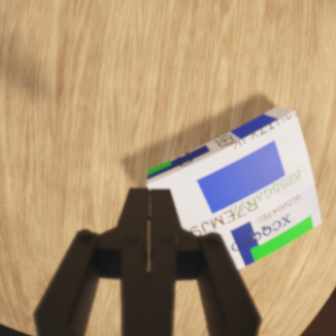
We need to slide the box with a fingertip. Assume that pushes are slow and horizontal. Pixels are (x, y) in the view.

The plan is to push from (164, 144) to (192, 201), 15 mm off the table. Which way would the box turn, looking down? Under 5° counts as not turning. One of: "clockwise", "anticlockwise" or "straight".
anticlockwise
